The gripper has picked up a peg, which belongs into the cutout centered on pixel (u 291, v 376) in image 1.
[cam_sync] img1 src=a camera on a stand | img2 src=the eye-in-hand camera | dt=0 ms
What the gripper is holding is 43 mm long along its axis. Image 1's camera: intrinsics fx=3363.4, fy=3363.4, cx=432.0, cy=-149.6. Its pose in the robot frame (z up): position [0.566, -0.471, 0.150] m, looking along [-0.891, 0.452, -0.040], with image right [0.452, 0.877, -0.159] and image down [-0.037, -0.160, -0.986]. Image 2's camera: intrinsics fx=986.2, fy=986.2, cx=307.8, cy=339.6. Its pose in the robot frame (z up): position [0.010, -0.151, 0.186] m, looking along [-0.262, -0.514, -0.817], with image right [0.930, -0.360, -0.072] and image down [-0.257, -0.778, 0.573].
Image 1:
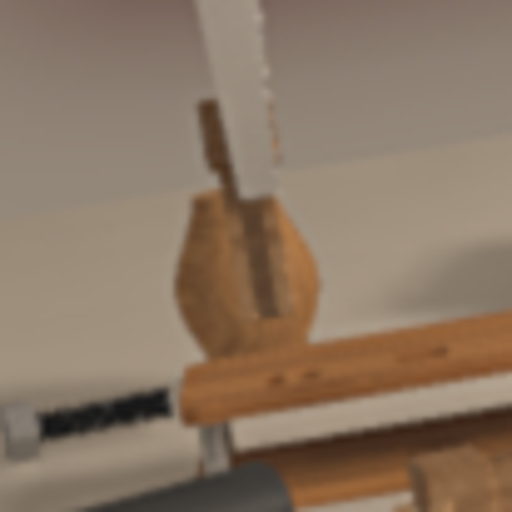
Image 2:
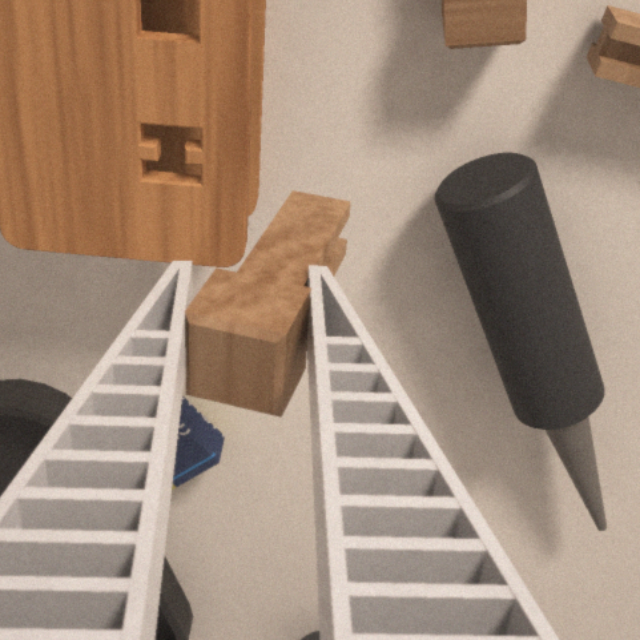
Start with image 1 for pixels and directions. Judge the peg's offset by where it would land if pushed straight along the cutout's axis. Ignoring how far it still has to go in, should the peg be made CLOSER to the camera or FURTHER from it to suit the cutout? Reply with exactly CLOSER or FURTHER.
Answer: FURTHER
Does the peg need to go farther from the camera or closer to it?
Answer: Farther from the camera, by 28.0 mm.
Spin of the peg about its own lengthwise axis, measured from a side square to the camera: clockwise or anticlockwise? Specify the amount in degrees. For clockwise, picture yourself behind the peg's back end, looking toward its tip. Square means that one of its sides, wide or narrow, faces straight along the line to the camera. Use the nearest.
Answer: Hard to tell from this view: probably between 29 degrees clockwise and 16 degrees anticlockwise. A closer look or another angle would help.
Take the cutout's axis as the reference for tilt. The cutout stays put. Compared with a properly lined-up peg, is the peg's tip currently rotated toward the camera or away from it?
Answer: The tip is rotated 12° toward the camera.
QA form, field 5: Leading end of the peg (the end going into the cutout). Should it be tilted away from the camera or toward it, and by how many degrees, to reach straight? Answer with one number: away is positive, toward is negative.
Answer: 12°
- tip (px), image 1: (269, 318)
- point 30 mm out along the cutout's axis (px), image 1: (267, 229)
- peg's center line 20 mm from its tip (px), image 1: (252, 215)
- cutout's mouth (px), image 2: (170, 155)
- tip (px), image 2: (319, 222)
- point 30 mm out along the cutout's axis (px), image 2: (134, 236)
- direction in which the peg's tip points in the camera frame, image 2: [0.28, -0.55, 0.79]
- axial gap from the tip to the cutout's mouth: 17.1 mm
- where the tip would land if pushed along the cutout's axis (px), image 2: (325, 177)
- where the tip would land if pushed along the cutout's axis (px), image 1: (283, 405)
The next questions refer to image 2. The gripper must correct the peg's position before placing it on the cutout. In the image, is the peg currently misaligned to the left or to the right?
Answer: To the right
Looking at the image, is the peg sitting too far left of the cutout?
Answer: No
